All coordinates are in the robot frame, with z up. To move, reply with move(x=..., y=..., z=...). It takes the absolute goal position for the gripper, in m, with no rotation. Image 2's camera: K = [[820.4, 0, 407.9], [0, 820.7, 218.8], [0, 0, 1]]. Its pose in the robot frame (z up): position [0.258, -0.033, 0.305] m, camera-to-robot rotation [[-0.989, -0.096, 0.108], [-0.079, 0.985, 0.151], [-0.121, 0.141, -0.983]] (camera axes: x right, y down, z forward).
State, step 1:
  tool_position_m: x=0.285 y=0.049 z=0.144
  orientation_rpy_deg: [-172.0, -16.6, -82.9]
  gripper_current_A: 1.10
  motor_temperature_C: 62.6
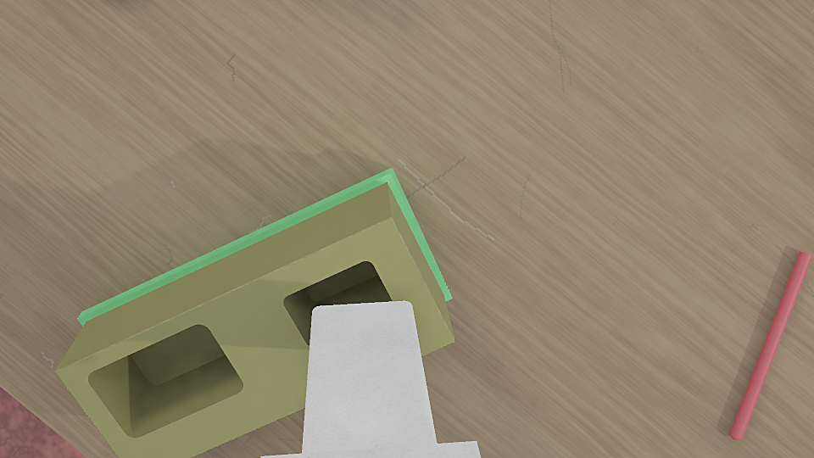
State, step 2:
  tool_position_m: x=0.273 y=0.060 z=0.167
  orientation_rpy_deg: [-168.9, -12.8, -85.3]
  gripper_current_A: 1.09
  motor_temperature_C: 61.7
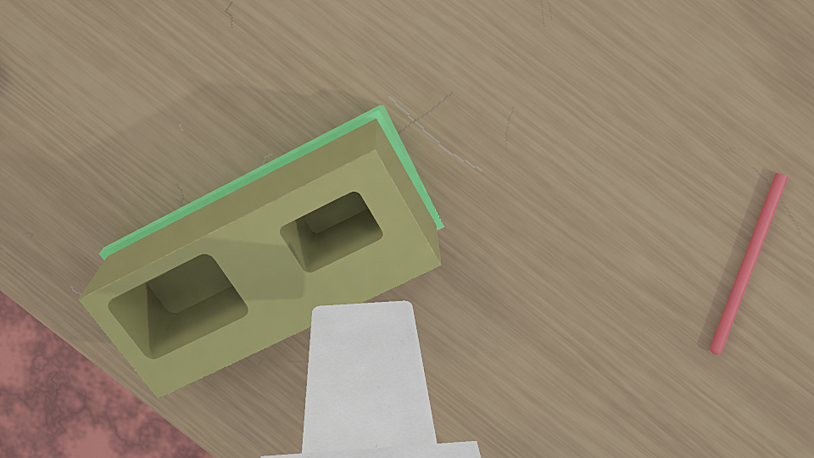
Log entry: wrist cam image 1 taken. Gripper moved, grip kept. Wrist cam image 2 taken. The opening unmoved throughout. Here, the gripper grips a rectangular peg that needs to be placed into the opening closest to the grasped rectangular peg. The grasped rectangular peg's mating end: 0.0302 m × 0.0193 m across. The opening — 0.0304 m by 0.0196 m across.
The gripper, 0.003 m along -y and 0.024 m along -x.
move(x=0.249, y=0.057, z=0.167)

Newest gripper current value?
1.09 A

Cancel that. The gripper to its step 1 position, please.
move(x=0.285, y=0.049, z=0.144)
